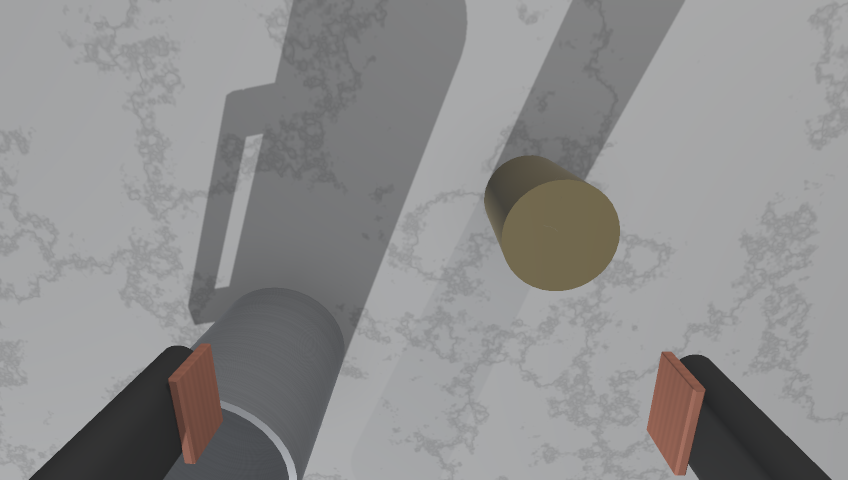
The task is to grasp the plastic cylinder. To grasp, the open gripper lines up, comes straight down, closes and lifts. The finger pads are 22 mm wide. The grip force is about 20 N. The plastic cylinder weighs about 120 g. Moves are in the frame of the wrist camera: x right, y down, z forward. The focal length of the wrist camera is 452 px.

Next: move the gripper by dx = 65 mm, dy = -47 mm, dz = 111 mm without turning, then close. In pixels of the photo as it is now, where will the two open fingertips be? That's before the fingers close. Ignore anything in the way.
(454, 214) and (671, 216)

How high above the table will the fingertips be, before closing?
39 mm

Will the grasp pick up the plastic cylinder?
Yes
